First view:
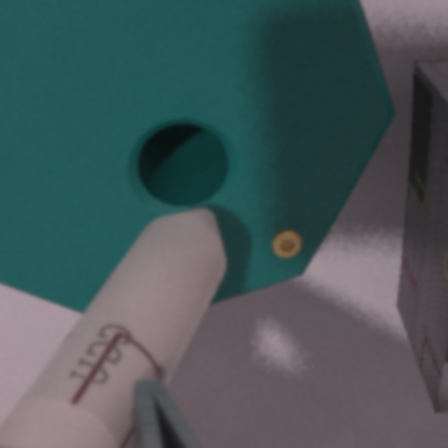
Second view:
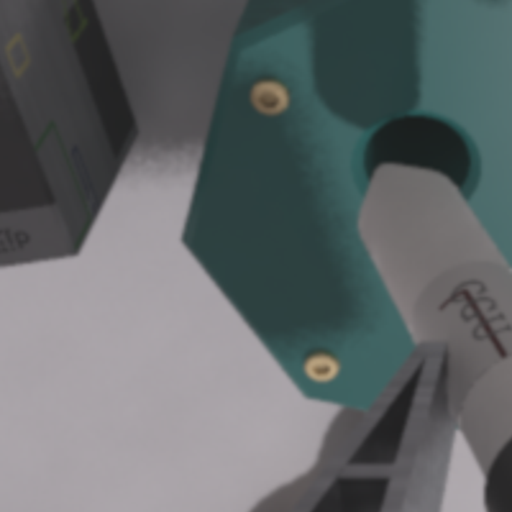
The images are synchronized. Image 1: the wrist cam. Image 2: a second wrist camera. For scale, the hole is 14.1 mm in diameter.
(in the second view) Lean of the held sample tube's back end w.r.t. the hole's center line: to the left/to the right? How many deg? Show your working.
Tip at [386, 174]
30 mm back along its center line: [460, 298]
If it were straight, that would be at [367, 317]
The difference has a component of 90.1 px to the right
At about 9.59 px/mm, that's 90.1 / 9.59 = 9.4 mm
Its back end leans asin(9.4 / 30) = 18° that way, so its tip points to the left
Final answer: right, 18°
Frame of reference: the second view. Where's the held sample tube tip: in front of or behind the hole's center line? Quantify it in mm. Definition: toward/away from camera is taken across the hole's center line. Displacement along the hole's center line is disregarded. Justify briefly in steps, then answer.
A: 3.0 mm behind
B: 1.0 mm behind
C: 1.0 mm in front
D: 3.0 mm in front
The second view: tip at [386, 174], hole at [416, 167]
The first view: tip at [204, 217], hole at [183, 170]
Let g be the gap along the axis, d the offset away from the second view's camera, and s the offset to the right in the second view
s ≈ -3.7 mm
In the second view it looks 1.3 mm out along the axis: 0.5 g + 0.87 d + 0.02 s = 1.3
In the first view it looks 7.1 mm out along the axis: 0.44 g - 0.86 d - 0.26 s = 7.1
Solving: g = 8.0 mm, d = -3.0 mm
Final answer: D
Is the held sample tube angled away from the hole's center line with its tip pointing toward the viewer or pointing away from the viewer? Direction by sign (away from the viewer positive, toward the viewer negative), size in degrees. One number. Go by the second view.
5
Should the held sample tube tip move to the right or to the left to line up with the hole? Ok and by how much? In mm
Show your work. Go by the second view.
Tip at [386, 174], hole at [416, 167]
Gap along the axis ≈ 8.0 mm
Pushed straight in, it lands at [390, 144]
Its miss has a component of 28.9 px to the left
Scale that way ≈ 7.74 px/mm
Offset = 28.9 / 7.74 = 3.7 mm
Final answer: right, 3.7 mm
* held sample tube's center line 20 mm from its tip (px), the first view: [160, 291]
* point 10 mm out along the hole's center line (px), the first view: [185, 201]
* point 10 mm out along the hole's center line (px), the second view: [413, 206]
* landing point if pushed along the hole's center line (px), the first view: [202, 192]
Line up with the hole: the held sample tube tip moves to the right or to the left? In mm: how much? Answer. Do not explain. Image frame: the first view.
left, 2.6 mm
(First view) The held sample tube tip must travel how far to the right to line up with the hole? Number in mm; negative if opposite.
-2.6
